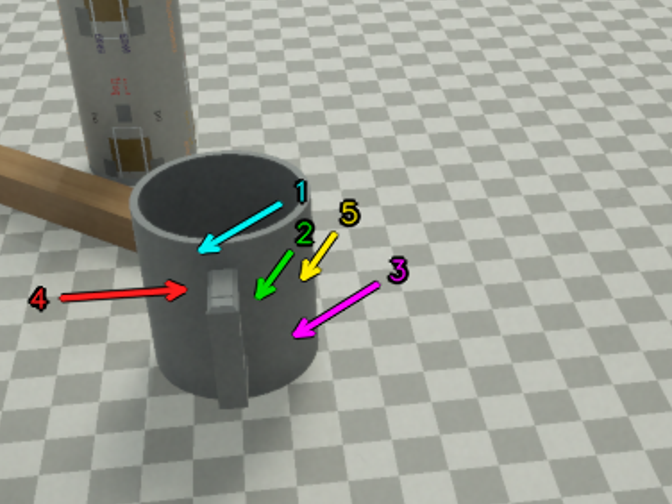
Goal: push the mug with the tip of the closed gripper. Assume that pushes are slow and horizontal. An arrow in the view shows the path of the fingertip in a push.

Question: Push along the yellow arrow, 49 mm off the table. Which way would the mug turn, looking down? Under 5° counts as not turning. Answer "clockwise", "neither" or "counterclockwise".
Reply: clockwise
